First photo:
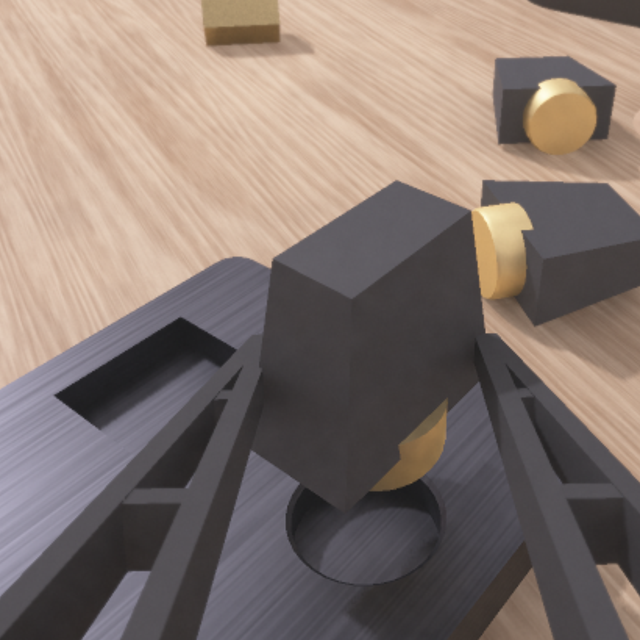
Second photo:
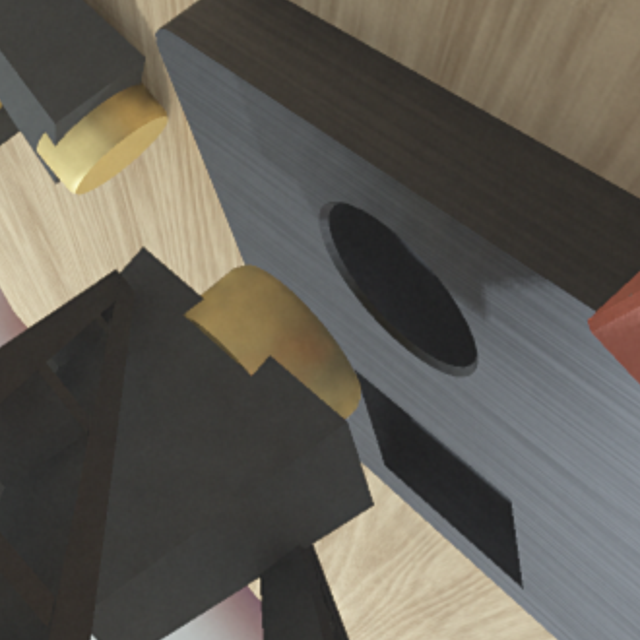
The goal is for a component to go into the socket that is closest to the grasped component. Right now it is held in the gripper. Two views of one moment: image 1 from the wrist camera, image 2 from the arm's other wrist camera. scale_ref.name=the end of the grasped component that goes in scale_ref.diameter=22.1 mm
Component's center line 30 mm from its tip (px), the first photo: (376, 289)
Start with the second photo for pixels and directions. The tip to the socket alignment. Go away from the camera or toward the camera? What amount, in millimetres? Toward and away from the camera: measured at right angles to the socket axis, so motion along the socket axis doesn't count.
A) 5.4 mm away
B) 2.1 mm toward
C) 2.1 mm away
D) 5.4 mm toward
D
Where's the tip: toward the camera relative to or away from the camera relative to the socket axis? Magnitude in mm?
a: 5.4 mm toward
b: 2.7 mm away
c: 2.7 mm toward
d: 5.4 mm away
d
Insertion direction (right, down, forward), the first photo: [-0.02, 0.84, 0.55]
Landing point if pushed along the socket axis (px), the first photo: (376, 484)
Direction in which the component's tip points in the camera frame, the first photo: [-0.02, 0.83, 0.56]
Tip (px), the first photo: (376, 438)
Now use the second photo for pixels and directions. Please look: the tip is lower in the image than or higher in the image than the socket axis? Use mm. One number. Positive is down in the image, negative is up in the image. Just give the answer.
-3.4
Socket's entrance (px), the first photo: (366, 514)
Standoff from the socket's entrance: 10.7 mm
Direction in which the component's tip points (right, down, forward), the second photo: [0.75, -0.61, 0.26]
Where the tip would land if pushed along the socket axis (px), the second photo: (364, 278)
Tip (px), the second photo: (299, 334)
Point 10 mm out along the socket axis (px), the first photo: (365, 471)
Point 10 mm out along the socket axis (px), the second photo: (331, 345)
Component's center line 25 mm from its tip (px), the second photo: (136, 473)
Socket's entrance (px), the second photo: (394, 290)
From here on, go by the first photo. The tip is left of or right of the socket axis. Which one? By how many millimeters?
Right, 1.6 mm
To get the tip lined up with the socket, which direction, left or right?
Left
